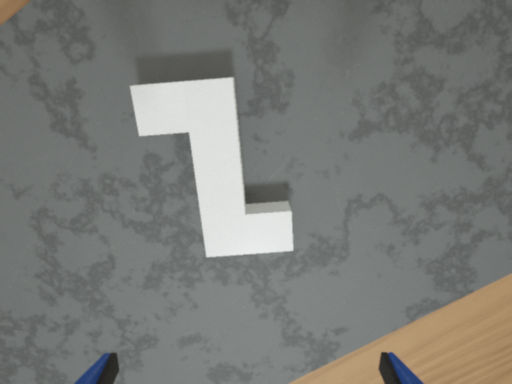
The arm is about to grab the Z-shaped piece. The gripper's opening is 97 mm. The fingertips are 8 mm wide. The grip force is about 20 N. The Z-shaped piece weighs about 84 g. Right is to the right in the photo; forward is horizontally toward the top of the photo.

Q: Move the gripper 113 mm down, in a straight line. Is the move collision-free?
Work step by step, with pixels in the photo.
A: Path of the gripper's tip: [249, 360] to [250, 229]
Height above the table: 124 mm to 11 mm
Nothing is in the way.
Answer: Yes.
